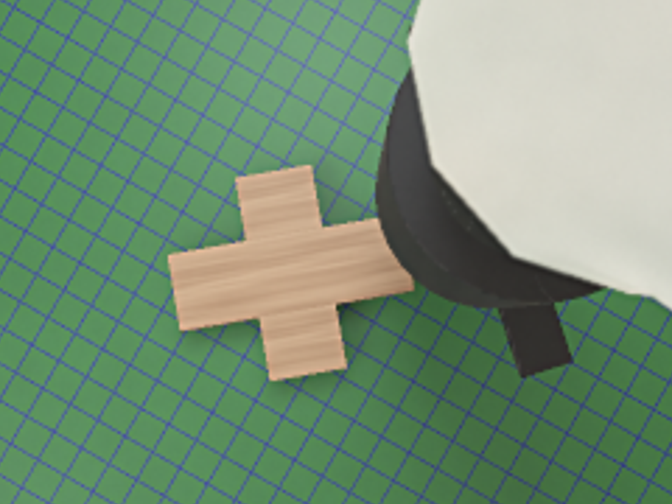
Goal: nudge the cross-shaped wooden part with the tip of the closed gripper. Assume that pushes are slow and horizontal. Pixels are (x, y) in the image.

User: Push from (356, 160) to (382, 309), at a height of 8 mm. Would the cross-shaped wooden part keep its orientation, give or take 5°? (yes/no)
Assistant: no
